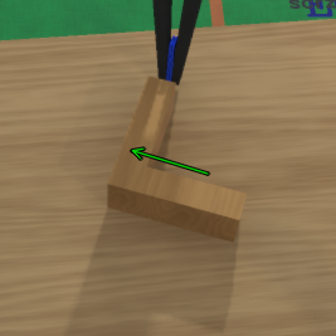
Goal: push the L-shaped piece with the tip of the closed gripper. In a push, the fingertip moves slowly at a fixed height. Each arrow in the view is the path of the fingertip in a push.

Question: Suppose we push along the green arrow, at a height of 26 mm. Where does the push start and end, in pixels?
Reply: From [207, 173] to [132, 150]

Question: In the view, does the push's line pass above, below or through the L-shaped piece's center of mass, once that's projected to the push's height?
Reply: Through it

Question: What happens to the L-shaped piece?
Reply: It slides along with almost no turn.
